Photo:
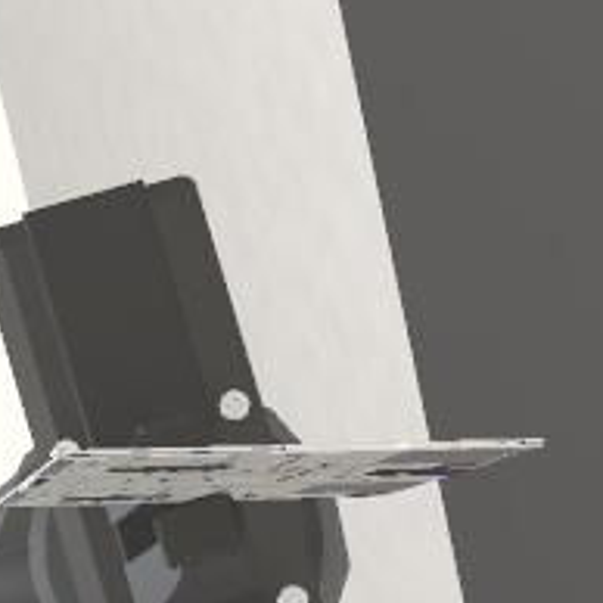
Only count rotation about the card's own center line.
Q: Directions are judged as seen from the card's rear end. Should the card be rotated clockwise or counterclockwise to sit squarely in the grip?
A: clockwise
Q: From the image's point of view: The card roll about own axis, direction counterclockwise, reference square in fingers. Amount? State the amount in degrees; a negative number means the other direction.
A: -15
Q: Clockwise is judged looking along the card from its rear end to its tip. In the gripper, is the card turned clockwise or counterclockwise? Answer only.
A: counterclockwise
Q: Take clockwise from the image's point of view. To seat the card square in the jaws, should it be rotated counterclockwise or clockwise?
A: counterclockwise
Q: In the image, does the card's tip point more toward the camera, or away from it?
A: toward
